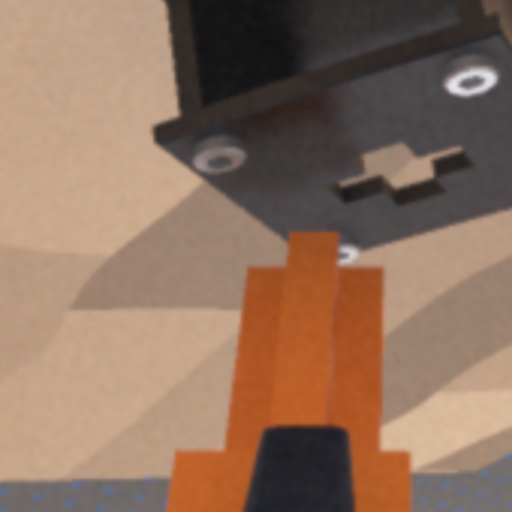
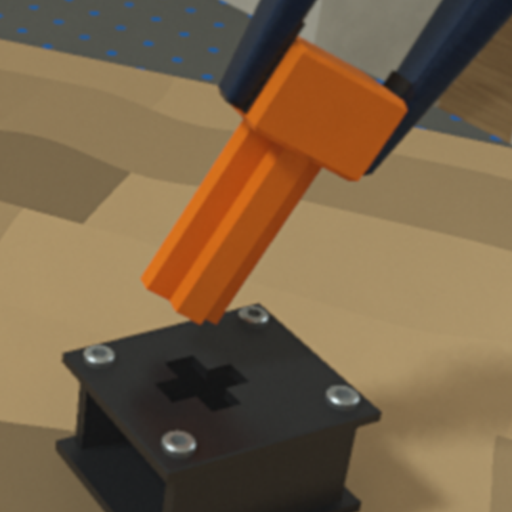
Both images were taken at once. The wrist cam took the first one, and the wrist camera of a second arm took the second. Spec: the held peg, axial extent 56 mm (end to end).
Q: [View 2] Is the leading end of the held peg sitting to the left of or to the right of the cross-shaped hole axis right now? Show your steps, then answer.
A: Tip at [178, 301], cross-shaped hole at [202, 382]
Gap along the axis ≈ 11.4 mm
Pushed straight in, it lands at [172, 347]
Its miss has a component of 33.9 px left
Scale that way ≈ 5.01 px/mm
Offset = 33.9 / 5.01 = 6.8 mm
So: left
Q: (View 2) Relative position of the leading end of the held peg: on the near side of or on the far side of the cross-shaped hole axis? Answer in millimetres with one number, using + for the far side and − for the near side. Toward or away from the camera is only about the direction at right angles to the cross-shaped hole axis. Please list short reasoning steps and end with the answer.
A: View 2: tip at [178, 301], cross-shaped hole at [202, 382]
View 1: tip at [316, 284], cross-shaped hole at [400, 176]
Let g be the gap along the axis, d the offset away from view 2's camera, and s the offset to the right in view 2
s ≈ -6.8 mm
In view 2 it looks 15.7 mm out along the axis: 0.81 g + 0.59 d + 0.01 s = 15.7
In view 1 it looks -12.8 mm across the axis (right is positive): -0.93 d + 0.36 s = -12.8
Solving: g = 11.4 mm, d = 11.1 mm
So: 11.1
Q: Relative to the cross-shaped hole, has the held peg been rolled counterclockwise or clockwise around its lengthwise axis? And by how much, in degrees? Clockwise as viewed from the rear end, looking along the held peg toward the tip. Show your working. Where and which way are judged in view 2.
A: Across its tip, its midline runs from [143, 283] to [212, 318]
Matched to the cross-shaped hole, that would run from [149, 291] to [206, 310]
So it's rolled about 22° clockwise
So: clockwise, 22°
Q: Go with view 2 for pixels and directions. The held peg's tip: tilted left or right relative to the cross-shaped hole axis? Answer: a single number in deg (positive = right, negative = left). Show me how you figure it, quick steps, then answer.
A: Tip at [178, 301]
50 mm back along its center line: [318, 88]
If it were straight, that would be at [205, 75]
The difference has a component of 115.6 px right
At about 5.47 px/mm, that's 115.6 / 5.47 = 21.1 mm
Its rear end leans asin(21.1 / 50) = 25° that way, so its tip points left
So: -25
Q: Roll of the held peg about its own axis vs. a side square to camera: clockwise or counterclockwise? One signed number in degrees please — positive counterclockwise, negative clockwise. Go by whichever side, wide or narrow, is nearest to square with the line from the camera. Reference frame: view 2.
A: 24
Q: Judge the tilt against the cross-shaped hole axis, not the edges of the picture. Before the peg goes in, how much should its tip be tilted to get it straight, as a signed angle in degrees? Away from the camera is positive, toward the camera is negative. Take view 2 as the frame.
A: +18°
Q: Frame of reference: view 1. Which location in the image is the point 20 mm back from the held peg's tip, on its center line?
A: [308, 396]
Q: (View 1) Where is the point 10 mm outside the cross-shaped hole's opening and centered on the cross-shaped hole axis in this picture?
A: [414, 248]
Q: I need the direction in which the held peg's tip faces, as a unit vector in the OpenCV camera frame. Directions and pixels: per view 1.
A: [0.00, -0.75, 0.66]
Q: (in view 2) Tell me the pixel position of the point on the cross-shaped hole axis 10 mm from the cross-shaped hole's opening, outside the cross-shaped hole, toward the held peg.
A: [207, 342]
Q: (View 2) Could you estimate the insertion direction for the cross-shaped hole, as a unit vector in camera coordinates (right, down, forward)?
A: [0.01, 0.83, 0.55]
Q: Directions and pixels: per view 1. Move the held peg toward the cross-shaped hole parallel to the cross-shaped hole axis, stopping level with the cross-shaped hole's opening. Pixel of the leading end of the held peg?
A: [303, 201]
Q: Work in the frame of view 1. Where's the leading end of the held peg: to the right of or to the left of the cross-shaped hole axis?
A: left
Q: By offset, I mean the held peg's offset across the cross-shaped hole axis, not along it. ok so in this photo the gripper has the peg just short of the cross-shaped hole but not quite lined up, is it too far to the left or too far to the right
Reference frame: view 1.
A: too far to the left
